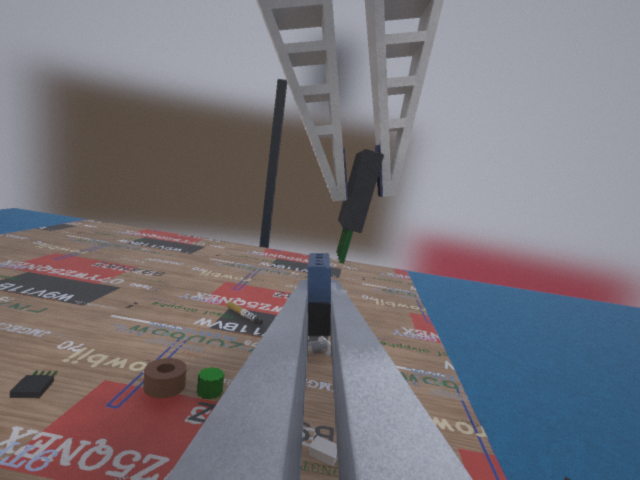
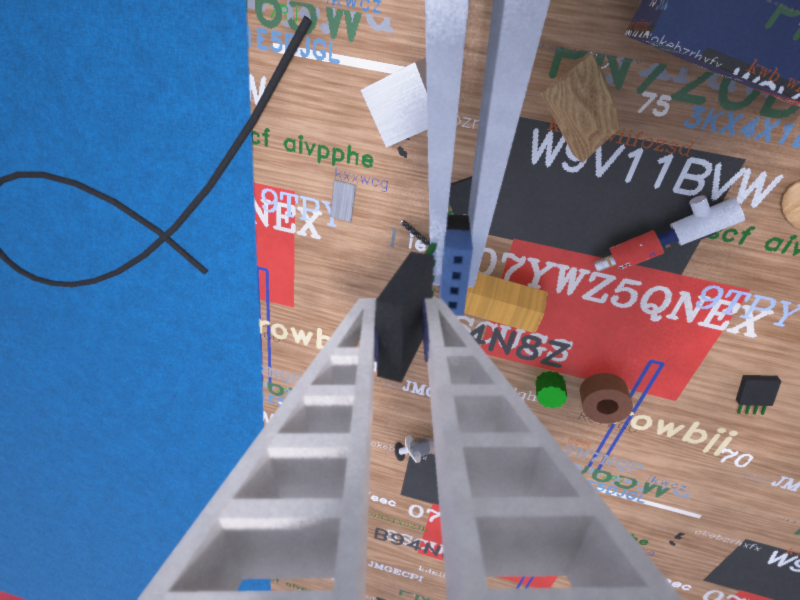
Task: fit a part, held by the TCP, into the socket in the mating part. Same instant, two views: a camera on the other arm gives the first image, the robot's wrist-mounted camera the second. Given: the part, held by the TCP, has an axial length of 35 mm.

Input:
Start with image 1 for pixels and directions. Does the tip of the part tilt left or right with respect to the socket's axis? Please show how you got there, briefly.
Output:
Tip at [339, 257]
30 mm back along its center line: [364, 169]
If it were straight, that would be at [340, 166]
The difference has a component of 24.1 px right
At about 3.12 px/mm, that's 24.1 / 3.12 = 7.7 mm
Its tail end leans asin(7.7 / 30) = 15° that way, so its tip points left
=> Left
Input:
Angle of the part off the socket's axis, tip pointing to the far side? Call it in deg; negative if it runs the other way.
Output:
0
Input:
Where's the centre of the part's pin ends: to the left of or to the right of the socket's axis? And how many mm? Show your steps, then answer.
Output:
Tip at [339, 257], socket at [319, 259]
Gap along the axis ≈ 1.5 mm
Pushed straight in, it lands at [339, 262]
Its miss has a component of 20.5 px right
Scale that way ≈ 2.92 px/mm
Offset = 20.5 / 2.92 = 7.0 mm
=> 7.0 mm right
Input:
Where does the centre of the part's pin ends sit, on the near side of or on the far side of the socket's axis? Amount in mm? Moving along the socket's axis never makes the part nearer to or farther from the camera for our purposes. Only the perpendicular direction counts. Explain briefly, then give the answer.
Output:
Image 1: tip at [339, 257], socket at [319, 259]
Image 2: tip at [432, 269], socket at [455, 283]
Let g be the gap along the axis, d the offset away from image 1's camera, and s the offset to the right in image 1
s ≈ 7.0 mm
In image 1 it looks 0.4 mm out along the axis: 0.98 g + 0.21 d - 0.01 s = 0.4
In image 2 it looks -4.2 mm out along the axis: 0.52 g + 0.84 d - 0.14 s = -4.2
Solving: g = 1.5 mm, d = -4.8 mm
=> 4.8 mm to the near side
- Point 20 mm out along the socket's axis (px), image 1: [319, 201]
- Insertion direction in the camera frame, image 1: [0.00, 0.98, 0.17]
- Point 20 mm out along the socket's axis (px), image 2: [457, 325]
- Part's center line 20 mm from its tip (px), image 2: [410, 307]
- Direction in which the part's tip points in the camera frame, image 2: [0.33, -0.52, 0.79]
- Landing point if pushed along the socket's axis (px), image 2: [432, 267]
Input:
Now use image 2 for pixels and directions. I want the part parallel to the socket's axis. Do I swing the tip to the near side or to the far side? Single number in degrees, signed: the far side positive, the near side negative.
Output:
-1
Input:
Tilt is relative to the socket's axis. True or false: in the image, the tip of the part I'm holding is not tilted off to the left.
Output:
True
